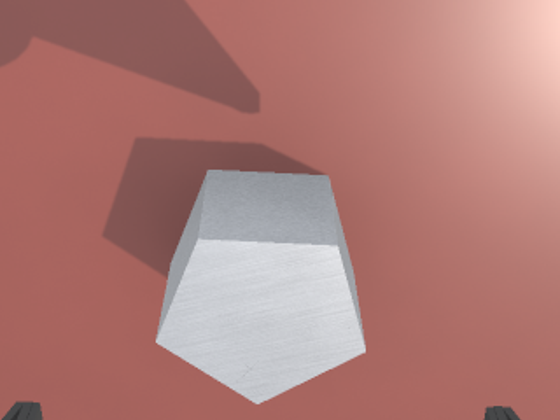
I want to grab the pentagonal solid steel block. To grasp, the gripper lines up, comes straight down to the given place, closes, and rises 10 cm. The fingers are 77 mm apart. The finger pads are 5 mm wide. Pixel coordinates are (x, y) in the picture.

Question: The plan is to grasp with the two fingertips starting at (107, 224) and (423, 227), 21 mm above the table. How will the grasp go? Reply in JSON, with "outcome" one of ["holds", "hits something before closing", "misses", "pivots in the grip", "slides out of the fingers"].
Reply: {"outcome": "holds"}
